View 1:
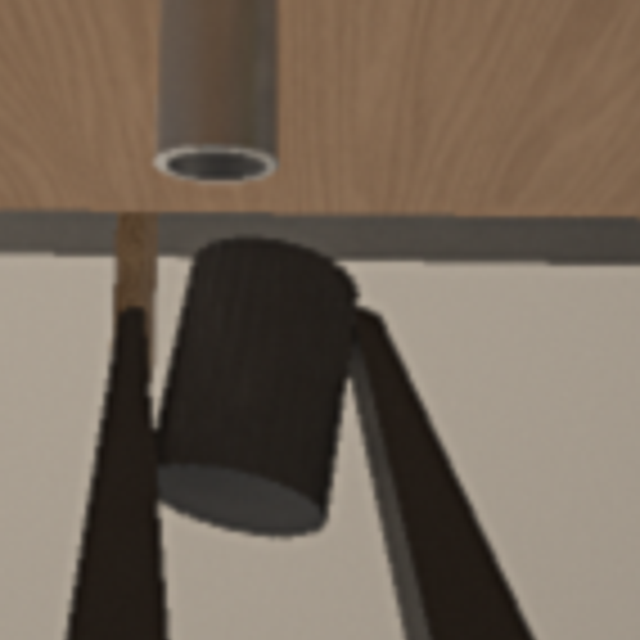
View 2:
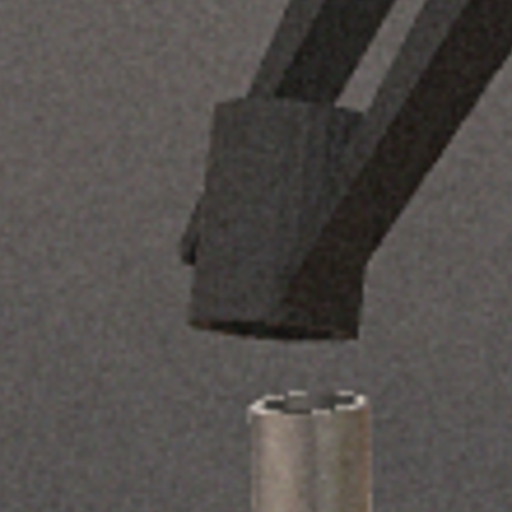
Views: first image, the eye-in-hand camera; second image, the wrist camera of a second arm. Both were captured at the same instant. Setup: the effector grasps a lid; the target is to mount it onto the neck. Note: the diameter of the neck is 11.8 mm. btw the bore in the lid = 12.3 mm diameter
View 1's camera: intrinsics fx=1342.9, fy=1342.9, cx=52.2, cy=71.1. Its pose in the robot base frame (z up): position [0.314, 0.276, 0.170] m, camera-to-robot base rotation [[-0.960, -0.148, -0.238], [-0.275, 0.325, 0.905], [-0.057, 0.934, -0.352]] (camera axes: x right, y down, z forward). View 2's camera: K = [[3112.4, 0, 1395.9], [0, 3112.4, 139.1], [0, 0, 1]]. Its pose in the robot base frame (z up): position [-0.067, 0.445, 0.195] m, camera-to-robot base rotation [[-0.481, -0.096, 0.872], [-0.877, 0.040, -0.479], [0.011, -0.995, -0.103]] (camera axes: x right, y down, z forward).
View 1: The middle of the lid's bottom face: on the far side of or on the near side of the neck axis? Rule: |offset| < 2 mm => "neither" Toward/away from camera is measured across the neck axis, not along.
Far side

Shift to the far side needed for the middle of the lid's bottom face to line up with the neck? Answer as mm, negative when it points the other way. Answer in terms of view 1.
-7.5

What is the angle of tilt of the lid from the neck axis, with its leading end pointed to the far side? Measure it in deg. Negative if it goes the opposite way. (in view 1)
15

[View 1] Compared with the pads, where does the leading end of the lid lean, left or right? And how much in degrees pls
Right, 15 degrees

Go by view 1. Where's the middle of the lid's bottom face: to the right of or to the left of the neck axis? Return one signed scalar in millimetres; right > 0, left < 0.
5.5
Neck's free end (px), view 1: (216, 166)
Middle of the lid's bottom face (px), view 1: (274, 279)
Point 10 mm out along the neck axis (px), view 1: (215, 270)
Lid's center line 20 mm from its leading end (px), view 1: (238, 478)
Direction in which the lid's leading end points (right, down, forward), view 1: [0.25, -0.79, 0.55]
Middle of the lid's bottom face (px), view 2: (273, 330)
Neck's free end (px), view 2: (309, 402)
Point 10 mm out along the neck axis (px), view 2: (307, 307)
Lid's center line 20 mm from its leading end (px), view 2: (295, 137)
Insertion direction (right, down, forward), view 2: [-0.01, 0.99, 0.10]
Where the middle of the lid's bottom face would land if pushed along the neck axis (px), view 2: (275, 419)
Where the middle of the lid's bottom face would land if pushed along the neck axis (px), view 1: (273, 189)

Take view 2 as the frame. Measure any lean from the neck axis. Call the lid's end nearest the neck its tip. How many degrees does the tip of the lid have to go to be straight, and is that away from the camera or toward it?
16°, away from the camera

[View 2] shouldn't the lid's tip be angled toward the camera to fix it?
no
